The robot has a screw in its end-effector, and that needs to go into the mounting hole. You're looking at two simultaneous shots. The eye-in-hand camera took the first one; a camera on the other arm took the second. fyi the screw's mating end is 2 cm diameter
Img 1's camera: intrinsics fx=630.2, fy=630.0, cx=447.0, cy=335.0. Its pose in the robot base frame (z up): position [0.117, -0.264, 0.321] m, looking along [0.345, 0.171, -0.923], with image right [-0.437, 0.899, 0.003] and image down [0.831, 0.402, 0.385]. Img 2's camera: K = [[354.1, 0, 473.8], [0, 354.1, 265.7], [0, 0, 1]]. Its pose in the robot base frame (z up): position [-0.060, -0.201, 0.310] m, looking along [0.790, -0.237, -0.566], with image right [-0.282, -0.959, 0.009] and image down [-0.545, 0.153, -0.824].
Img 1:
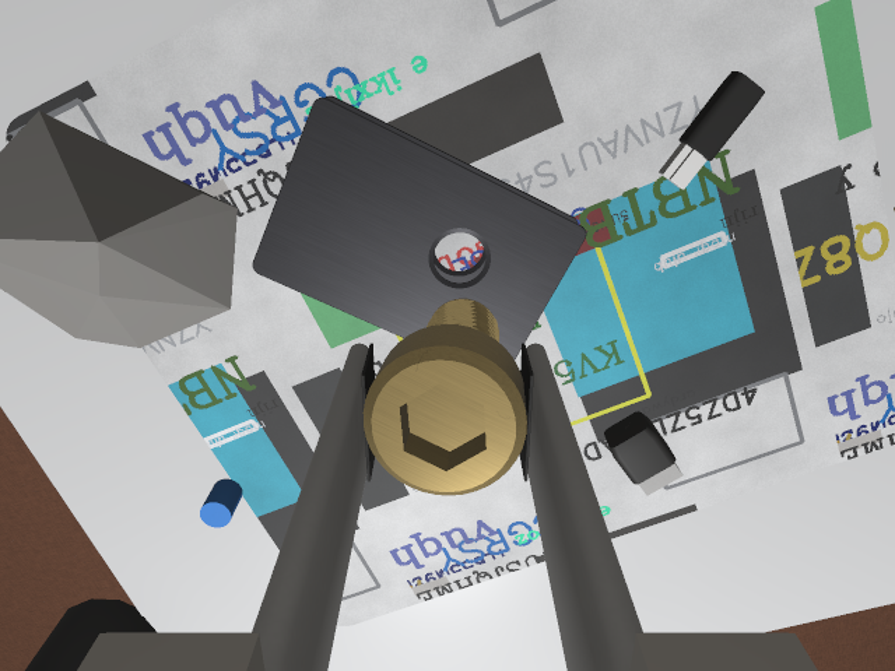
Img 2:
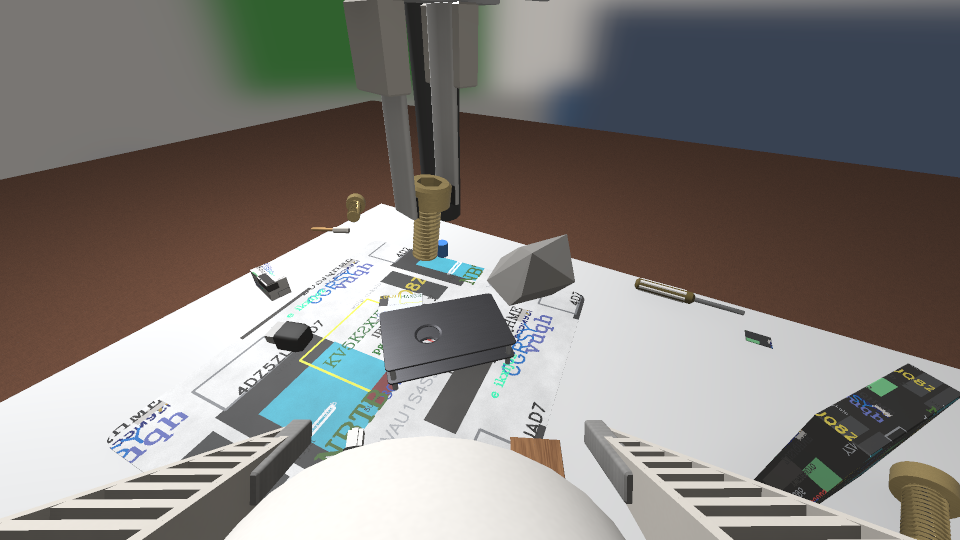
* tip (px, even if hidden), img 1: [463, 331]
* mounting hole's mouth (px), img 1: [459, 258]
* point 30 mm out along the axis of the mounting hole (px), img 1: [461, 281]
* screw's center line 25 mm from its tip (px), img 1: [456, 363]
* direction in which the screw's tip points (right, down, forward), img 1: [0.09, -0.30, 0.95]
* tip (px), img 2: [425, 254]
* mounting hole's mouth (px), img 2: [428, 333]
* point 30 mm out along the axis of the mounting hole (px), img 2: [426, 309]
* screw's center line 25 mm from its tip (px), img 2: [426, 226]
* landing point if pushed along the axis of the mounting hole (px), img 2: [431, 335]
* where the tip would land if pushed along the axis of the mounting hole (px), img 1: [457, 248]
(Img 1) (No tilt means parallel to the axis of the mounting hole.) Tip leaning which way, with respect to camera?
Away from the camera.
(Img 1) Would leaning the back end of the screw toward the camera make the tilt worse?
Yes
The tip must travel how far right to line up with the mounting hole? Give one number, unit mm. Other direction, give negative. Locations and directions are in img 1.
0.5
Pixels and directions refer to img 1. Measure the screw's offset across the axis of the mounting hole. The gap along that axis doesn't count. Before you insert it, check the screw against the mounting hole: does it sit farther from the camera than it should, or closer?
Closer
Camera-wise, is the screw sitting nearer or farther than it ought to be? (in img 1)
nearer
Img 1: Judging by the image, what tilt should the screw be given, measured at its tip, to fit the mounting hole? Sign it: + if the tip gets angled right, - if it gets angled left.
-5°
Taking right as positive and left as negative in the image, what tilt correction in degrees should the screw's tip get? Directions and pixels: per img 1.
-5°
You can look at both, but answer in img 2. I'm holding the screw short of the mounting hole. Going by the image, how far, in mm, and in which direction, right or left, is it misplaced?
3.1 mm, right
